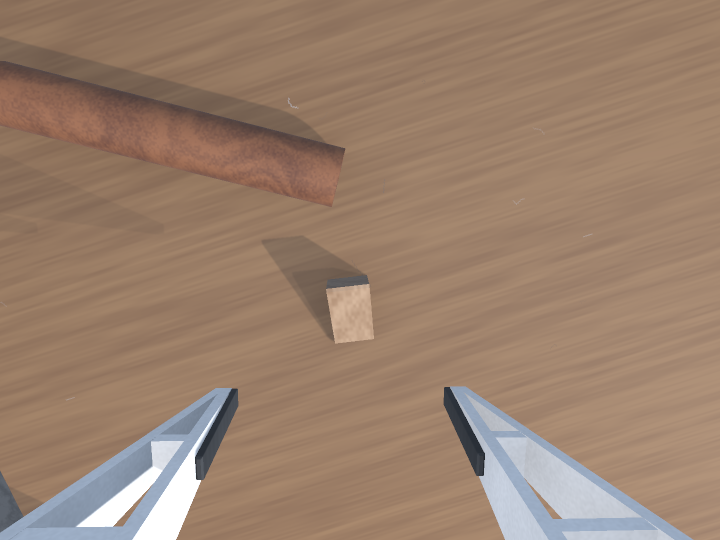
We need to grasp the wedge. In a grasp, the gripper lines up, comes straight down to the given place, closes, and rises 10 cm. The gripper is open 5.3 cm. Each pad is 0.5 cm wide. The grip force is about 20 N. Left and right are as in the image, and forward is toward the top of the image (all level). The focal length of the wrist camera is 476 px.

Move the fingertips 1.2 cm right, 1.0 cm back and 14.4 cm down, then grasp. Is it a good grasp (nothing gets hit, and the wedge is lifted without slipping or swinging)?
Yes
